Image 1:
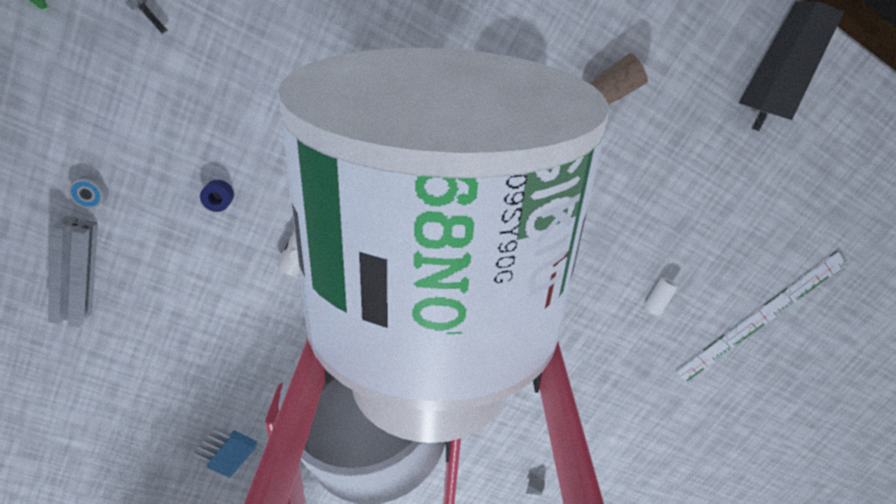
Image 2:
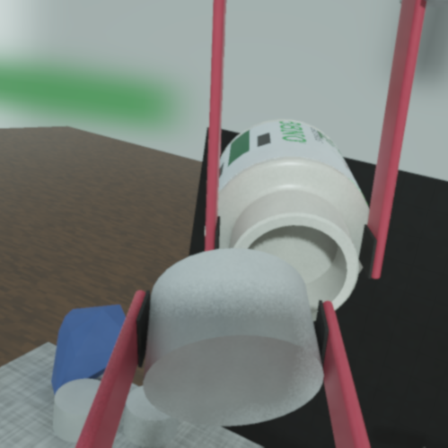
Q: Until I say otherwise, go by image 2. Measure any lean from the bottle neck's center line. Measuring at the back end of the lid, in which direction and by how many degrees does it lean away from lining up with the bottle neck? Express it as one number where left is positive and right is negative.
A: -4°
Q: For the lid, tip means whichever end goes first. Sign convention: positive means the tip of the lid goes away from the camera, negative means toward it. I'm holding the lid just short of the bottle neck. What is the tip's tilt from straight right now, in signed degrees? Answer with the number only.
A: -18
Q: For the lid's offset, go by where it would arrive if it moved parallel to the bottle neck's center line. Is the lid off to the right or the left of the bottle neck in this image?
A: The left
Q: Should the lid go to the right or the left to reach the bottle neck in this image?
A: The right
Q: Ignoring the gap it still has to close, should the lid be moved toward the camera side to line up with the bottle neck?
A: Yes
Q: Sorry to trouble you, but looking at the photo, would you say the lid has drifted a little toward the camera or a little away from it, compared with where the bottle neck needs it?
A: away
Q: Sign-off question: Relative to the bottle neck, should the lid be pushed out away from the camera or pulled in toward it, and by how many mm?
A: In toward the camera, 2.5 mm
